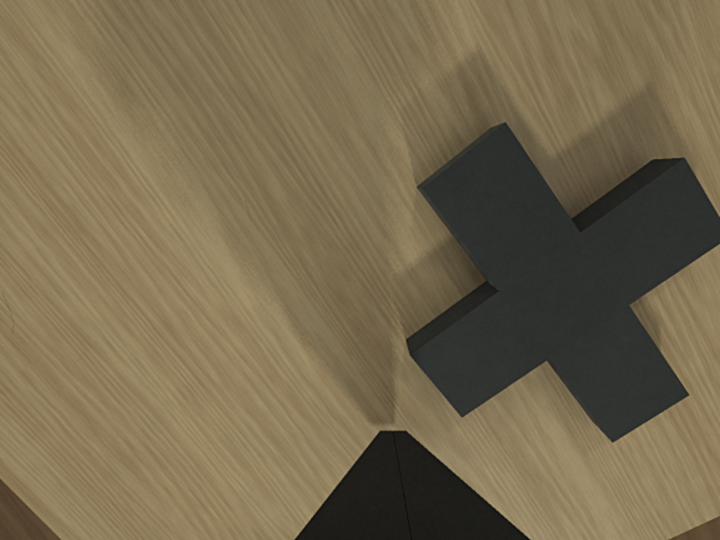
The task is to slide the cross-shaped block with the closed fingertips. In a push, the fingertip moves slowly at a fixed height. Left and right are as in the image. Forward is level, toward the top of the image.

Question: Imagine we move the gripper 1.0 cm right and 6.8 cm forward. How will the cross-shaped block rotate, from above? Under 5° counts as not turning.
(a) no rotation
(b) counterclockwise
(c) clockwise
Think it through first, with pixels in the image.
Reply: The push goes from (392, 445) to (430, 253).
In the image, it goes mostly up.
The center of mass is at (554, 292).
The push's line passes left of the center of mass.
Pushing up, left of the center of mass, turns it clockwise.
Answer: c

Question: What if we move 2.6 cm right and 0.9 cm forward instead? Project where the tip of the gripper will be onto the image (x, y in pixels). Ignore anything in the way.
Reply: (469, 422)

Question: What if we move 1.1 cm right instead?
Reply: (424, 445)

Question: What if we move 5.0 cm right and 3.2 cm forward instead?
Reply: (546, 361)
